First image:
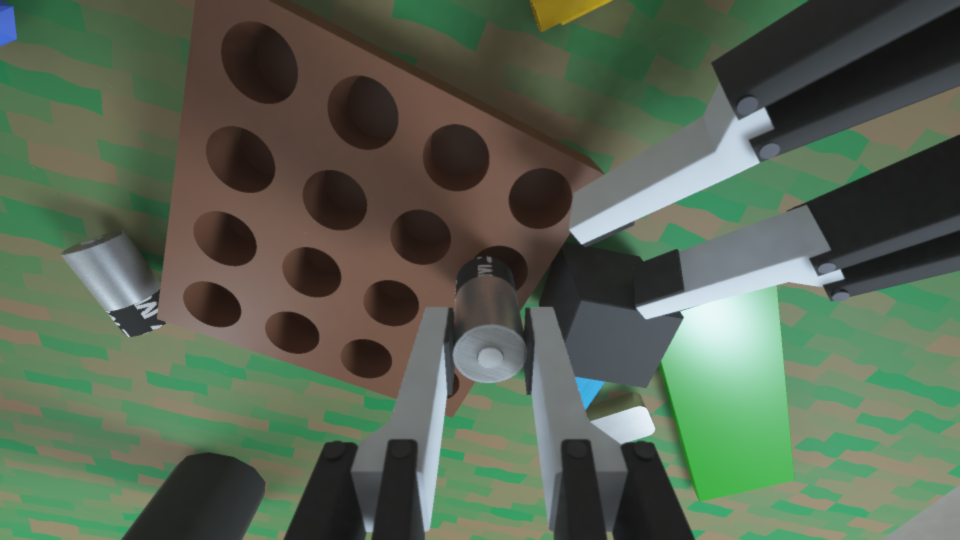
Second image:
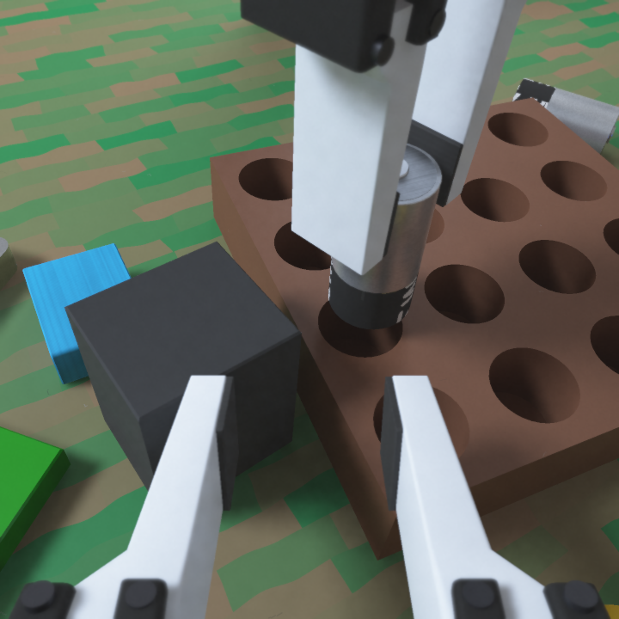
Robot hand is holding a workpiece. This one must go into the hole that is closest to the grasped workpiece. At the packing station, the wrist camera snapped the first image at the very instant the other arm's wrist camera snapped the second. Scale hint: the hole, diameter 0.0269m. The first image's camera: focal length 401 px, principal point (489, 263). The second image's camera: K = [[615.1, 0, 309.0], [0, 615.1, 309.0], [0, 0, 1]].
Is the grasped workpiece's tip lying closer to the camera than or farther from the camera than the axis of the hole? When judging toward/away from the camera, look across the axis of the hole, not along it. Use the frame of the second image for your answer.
farther

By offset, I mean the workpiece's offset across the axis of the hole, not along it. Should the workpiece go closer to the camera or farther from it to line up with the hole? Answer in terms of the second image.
Closer

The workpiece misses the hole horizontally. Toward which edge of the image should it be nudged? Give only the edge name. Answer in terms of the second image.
left

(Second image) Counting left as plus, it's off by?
-1.1 mm

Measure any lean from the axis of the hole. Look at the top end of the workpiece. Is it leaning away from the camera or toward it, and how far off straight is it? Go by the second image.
Toward the camera, 2 degrees

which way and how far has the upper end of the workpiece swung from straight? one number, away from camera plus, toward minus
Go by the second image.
-2°
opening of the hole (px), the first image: (498, 271)
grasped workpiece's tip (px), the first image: (484, 281)
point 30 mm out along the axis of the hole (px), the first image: (500, 308)
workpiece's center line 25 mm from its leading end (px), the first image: (487, 313)
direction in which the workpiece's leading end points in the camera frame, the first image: [-0.05, -0.47, 0.88]
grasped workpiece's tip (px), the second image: (369, 297)
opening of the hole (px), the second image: (360, 323)
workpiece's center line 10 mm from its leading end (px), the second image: (372, 276)
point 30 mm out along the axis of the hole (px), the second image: (374, 254)
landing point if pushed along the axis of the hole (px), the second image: (367, 307)
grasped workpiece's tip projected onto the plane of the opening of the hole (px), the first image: (484, 276)

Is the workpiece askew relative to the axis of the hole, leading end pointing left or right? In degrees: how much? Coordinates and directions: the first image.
3° left

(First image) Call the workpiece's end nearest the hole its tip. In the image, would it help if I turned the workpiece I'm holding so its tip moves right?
Yes
